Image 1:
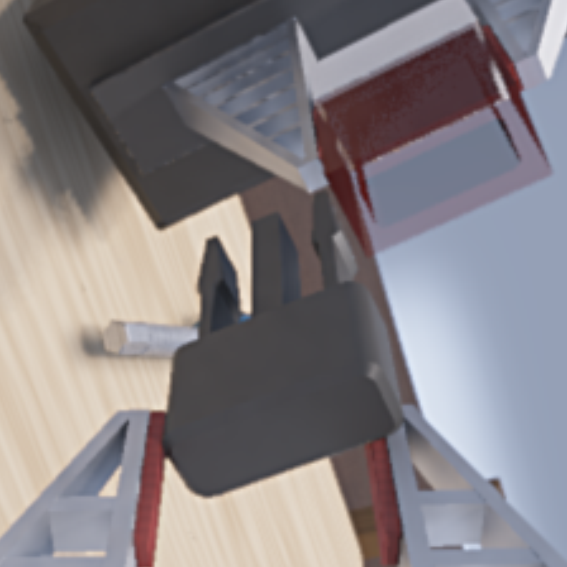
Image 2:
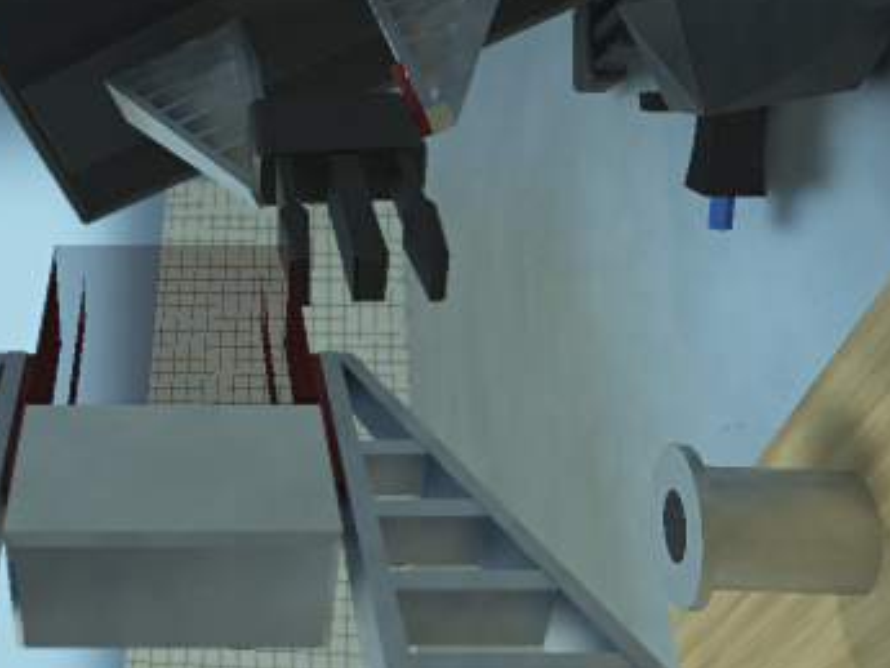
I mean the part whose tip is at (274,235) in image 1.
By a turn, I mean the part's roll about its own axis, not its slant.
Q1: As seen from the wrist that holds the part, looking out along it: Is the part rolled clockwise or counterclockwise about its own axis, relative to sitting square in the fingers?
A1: Counterclockwise

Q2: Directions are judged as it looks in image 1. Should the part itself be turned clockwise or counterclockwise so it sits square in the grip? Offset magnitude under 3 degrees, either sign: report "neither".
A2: Clockwise

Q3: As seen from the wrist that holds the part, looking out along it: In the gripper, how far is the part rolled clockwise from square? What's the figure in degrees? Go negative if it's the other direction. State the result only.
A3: -23.5
